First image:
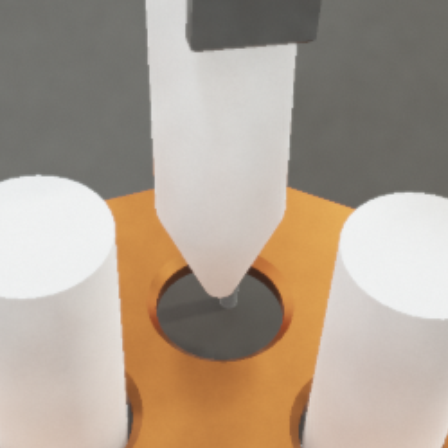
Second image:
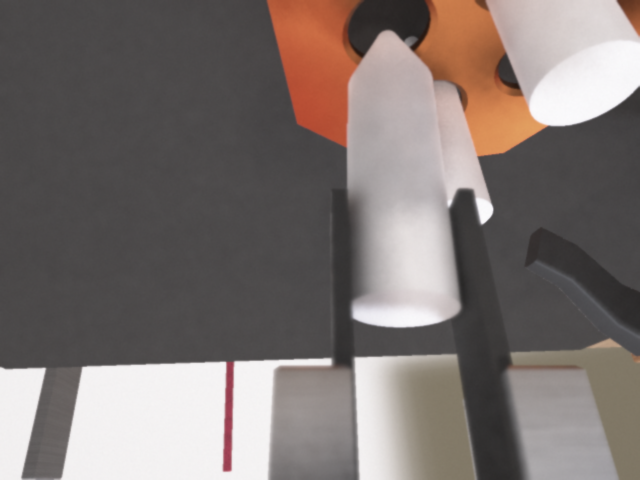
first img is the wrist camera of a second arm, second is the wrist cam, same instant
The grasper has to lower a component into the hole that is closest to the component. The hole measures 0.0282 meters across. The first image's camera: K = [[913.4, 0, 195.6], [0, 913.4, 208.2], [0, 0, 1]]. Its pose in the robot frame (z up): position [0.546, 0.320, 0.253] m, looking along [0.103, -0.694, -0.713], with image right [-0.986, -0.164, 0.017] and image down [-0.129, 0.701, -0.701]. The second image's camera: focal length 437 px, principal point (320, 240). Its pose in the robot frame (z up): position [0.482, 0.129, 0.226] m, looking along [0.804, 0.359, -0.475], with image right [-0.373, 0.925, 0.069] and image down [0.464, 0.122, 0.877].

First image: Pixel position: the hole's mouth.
(220, 300)
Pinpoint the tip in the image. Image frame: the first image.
(219, 286)
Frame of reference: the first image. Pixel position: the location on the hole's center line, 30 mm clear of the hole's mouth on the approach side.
(226, 204)
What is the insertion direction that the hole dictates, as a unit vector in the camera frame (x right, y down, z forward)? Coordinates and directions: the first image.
[-0.02, 0.70, 0.71]
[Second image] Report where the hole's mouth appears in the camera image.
(389, 32)
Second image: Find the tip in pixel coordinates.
(386, 39)
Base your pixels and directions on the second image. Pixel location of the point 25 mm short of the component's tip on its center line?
(390, 93)
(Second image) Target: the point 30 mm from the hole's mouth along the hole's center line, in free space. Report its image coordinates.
(403, 96)
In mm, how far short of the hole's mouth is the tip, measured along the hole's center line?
3 mm
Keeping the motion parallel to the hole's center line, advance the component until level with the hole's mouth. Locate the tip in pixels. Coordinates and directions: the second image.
(385, 32)
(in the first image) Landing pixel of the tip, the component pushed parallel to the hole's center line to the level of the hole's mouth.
(219, 296)
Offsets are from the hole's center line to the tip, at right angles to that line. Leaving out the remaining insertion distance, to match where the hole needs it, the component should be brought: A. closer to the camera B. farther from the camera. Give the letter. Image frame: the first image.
A
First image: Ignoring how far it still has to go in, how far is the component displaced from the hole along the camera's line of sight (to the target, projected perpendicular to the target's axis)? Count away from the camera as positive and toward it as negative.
+1 mm
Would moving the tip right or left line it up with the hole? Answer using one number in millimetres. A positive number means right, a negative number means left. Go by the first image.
0
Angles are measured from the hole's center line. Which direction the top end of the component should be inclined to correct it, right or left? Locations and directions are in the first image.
It should be inclined to the right.
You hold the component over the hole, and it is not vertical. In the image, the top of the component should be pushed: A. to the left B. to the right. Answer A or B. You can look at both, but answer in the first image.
B
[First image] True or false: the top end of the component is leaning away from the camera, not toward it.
True
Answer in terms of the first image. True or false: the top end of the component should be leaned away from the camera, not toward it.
False
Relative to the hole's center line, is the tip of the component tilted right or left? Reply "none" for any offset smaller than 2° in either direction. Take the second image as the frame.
Right
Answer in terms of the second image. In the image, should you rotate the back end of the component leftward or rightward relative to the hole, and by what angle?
Rightward, 6°
